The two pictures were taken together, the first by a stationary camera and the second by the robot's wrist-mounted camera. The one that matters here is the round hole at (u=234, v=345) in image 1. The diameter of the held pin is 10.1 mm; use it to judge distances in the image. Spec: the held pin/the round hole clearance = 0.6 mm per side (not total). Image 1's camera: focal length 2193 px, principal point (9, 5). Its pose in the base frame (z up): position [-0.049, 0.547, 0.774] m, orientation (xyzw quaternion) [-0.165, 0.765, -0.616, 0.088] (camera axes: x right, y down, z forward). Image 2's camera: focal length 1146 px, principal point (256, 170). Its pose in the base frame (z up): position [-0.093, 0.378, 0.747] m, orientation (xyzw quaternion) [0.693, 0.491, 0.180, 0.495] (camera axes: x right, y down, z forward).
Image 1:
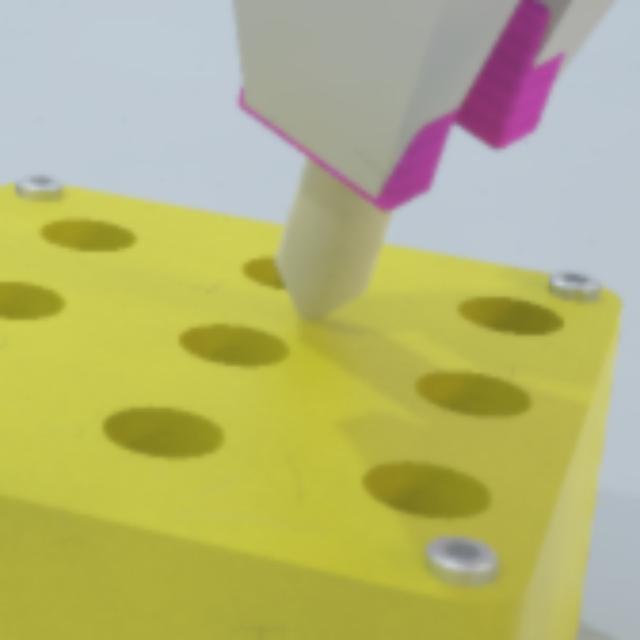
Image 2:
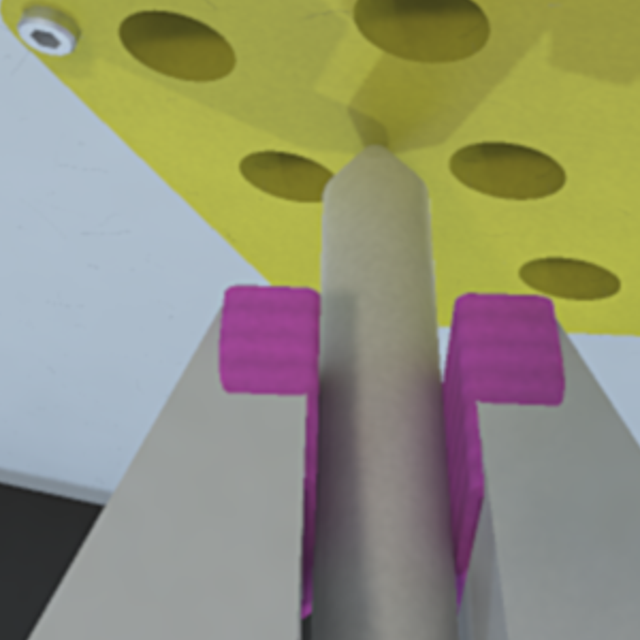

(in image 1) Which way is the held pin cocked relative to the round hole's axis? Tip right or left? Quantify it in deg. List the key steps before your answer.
Tip at (309, 310)
10 mm back along its center line: (332, 239)
If it were straight, that would be at (319, 220)
The difference has a component of 14.4 px right
At about 9.78 px/mm, that's 14.4 / 9.78 = 1.5 mm
Its tail end leans asin(1.5 / 10) = 9° that way, so its tip points left
=> left, 9 degrees
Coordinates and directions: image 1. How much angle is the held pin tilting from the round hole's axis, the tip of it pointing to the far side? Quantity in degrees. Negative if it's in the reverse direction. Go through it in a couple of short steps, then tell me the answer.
If it were straight, the held pin would be seen about 70° from end-on
It's seen about 51° from end-on
Its tail end leans 70 - 51 = 19° to the near side, so its tip points to the far side
=> 19
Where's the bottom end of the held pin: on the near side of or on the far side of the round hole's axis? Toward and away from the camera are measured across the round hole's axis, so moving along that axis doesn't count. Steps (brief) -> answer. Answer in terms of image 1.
Image 1: tip at (309, 310), round hole at (234, 345)
Image 2: tip at (375, 156), round hole at (506, 172)
Let g be the gap along the axis, d the offset away from image 1's camera, and s the offset to the right in image 1
s ≈ 7.3 mm
In image 1 it looks 4.4 mm out along the axis: 0.93 g + 0.36 d - 0.01 s = 4.4
In image 2 it looks -12.8 mm across the axis (right is positive): -0.83 d - 0.55 s = -12.8
Solving: g = 0.7 mm, d = 10.6 mm
=> far side
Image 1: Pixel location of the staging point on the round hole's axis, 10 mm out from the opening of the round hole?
(243, 251)
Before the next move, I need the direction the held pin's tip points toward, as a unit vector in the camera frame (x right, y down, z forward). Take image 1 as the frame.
[-0.16, 0.82, 0.56]
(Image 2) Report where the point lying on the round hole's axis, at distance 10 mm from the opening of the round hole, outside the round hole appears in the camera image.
(491, 264)
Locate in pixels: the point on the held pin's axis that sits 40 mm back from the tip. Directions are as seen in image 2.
(382, 524)
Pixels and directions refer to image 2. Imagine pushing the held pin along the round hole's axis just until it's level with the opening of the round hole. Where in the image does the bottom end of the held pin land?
(376, 150)
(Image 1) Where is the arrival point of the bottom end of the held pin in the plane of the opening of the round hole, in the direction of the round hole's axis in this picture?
(309, 317)
